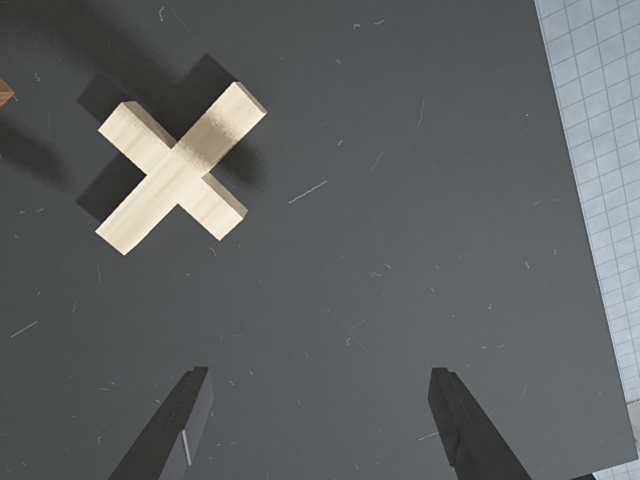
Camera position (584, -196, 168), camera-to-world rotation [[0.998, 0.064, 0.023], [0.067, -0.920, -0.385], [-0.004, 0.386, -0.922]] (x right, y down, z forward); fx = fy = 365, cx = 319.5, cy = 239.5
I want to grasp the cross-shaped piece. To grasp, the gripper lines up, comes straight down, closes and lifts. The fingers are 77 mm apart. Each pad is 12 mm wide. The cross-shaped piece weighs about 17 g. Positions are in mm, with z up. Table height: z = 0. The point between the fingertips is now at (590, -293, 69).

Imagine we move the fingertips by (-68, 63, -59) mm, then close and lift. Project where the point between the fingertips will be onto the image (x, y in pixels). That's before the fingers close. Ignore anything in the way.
(175, 159)

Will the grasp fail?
No.
